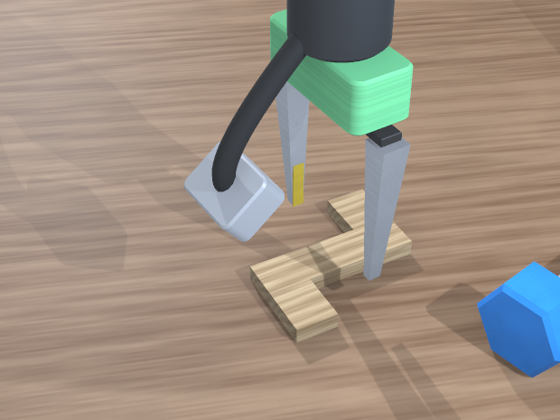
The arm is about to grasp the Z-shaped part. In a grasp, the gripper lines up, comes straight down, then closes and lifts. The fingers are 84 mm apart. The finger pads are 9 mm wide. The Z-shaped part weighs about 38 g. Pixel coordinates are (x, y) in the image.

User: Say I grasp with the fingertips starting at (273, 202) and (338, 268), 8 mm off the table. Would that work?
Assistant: No.
